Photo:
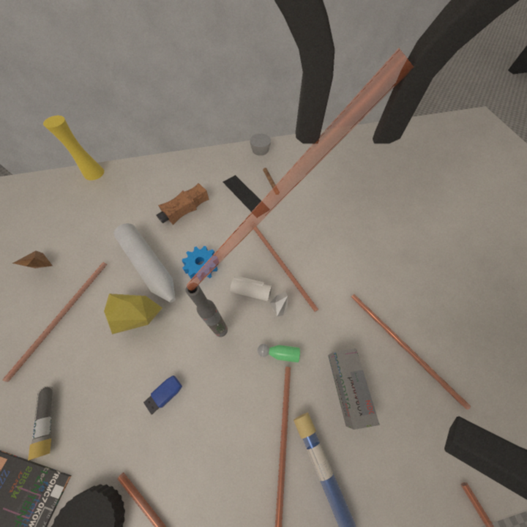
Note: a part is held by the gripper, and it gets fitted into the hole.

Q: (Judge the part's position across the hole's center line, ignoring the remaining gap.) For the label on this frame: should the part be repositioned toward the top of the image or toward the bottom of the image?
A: Bottom
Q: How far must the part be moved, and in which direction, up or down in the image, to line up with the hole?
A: 1 mm down
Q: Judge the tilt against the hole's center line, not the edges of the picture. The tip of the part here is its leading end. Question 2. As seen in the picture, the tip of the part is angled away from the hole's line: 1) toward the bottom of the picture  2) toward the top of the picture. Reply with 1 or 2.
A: 1
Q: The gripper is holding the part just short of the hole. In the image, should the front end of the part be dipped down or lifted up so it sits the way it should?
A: up
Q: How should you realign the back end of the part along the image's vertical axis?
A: Tilt it down
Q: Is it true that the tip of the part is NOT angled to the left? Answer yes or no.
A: no
